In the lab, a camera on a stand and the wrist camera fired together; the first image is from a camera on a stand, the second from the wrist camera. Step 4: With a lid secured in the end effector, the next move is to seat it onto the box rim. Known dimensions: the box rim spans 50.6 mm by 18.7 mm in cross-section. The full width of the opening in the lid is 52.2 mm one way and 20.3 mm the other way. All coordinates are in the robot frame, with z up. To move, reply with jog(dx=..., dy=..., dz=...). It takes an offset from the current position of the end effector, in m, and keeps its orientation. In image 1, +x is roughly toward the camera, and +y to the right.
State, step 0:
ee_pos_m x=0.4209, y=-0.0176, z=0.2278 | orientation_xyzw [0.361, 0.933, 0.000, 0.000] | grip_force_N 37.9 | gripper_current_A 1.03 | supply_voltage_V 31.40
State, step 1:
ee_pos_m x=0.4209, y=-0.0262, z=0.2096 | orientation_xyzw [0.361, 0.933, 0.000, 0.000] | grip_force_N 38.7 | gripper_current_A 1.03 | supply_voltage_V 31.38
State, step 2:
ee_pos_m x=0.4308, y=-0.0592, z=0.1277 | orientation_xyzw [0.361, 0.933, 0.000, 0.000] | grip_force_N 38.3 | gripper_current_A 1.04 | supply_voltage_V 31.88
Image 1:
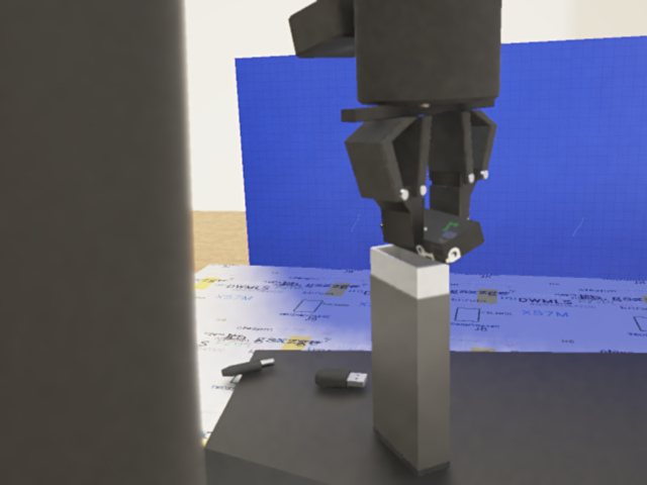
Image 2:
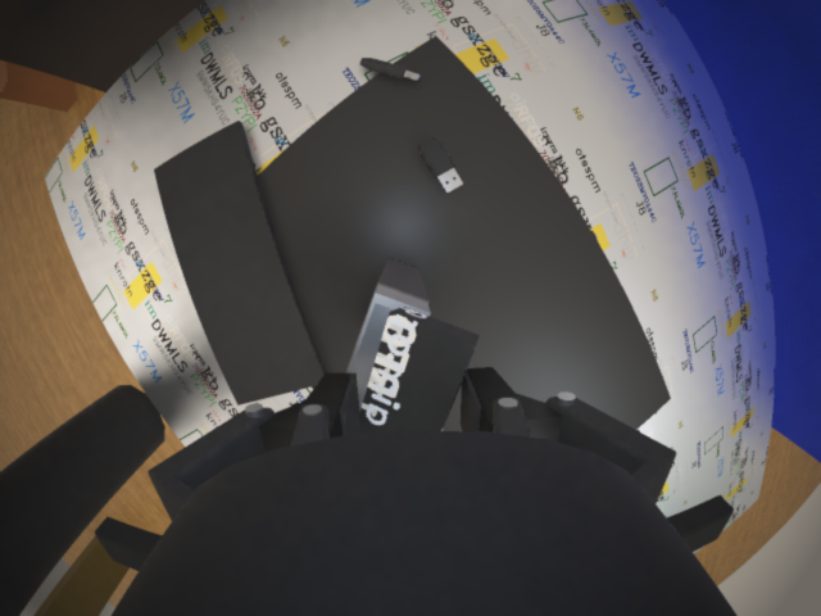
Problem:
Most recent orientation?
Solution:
[0.361, 0.933, 0.000, 0.000]
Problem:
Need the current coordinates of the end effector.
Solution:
x=0.4308, y=-0.0592, z=0.1277
